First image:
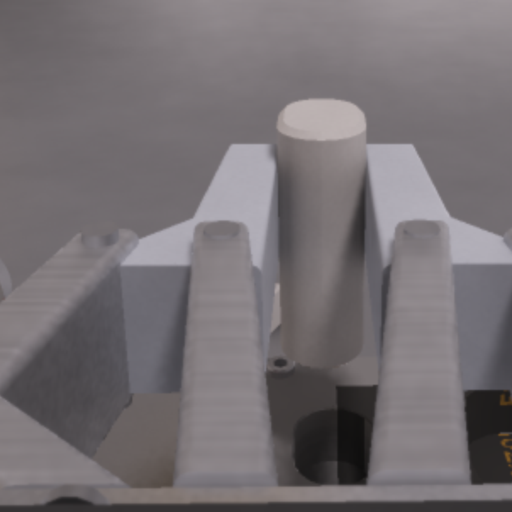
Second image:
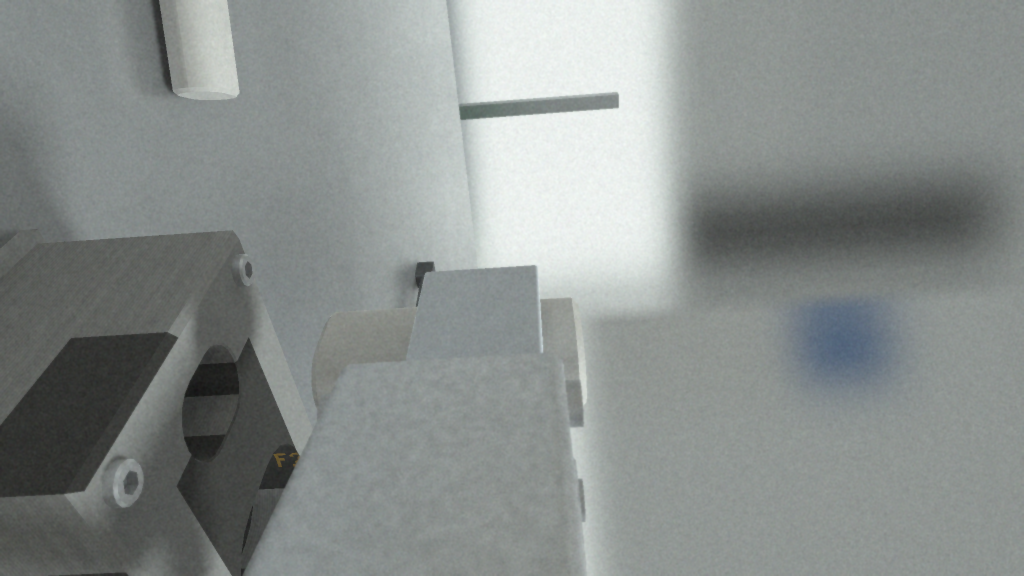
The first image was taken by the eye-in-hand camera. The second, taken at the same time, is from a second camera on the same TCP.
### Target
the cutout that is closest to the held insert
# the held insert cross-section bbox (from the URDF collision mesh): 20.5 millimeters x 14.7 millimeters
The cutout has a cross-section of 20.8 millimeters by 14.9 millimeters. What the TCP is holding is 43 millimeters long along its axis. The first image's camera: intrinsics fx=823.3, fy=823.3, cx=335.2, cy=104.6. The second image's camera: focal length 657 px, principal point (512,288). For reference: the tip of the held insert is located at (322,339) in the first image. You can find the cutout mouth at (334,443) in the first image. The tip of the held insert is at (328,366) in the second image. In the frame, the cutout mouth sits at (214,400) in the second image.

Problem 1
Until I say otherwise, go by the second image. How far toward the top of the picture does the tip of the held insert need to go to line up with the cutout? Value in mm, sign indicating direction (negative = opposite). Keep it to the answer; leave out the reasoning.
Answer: -4.6
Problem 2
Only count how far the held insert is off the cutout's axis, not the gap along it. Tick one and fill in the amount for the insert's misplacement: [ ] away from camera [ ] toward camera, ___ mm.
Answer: Away from camera, 1.7 mm
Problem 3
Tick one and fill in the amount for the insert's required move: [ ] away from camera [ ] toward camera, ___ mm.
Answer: Toward camera, 1.7 mm
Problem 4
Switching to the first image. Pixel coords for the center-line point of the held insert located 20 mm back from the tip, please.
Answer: (321,239)
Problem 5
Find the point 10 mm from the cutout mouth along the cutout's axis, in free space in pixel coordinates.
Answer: (334,396)
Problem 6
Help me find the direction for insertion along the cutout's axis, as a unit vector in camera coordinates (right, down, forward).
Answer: [0.00, 0.96, 0.29]
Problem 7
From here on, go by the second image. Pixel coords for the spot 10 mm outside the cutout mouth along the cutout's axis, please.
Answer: (272,397)
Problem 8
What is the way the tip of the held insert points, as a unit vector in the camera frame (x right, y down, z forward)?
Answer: [-1.00, 0.06, 0.04]
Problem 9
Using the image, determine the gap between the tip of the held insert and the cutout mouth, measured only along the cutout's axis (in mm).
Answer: 19.0 mm
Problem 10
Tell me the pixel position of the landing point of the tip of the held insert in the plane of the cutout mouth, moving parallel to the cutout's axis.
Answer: (219,372)
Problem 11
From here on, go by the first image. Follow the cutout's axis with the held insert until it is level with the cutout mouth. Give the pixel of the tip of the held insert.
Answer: (322,427)
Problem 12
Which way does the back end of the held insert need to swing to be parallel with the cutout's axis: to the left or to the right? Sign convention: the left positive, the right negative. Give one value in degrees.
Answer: 0
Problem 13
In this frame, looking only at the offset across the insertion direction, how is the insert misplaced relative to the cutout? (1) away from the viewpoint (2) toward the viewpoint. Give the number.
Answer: 1
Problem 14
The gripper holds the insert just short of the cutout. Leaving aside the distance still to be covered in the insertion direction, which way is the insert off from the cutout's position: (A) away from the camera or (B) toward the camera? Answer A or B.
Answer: A
